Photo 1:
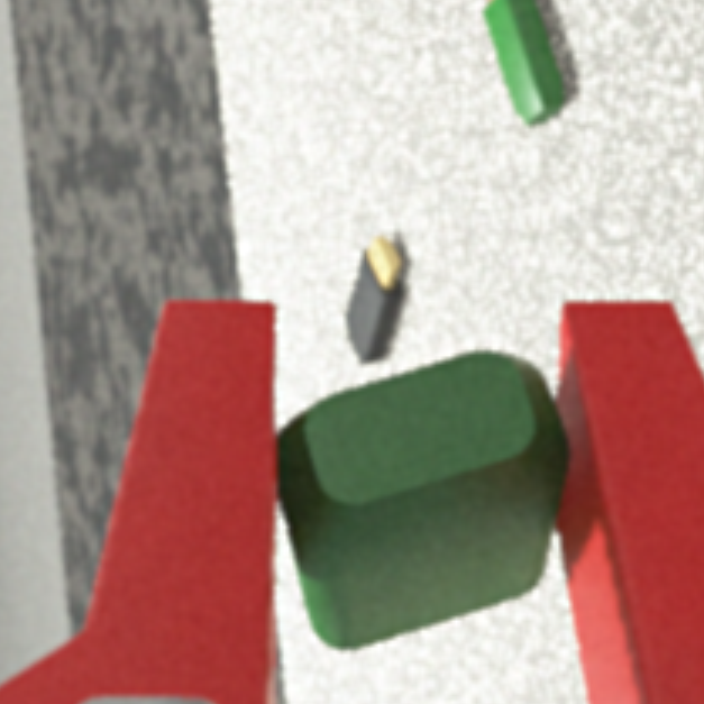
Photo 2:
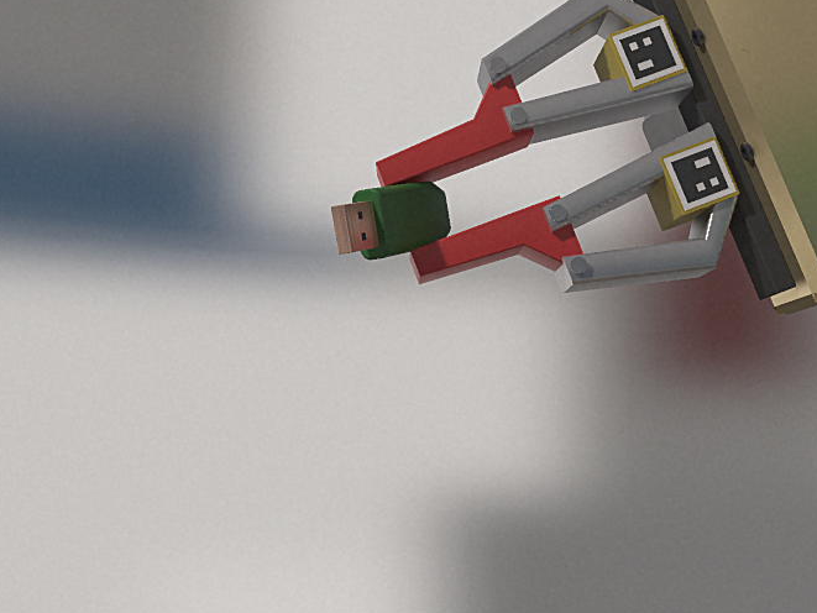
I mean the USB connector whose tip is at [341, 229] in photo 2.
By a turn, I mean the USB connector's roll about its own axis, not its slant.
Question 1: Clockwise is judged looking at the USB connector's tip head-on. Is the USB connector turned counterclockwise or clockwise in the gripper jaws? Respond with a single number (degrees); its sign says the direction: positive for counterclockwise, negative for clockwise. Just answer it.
-16
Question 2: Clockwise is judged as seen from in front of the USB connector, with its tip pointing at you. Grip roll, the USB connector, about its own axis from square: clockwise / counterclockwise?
clockwise
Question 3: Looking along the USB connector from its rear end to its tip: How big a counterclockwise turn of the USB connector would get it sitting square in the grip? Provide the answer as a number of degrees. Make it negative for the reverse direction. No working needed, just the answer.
-16
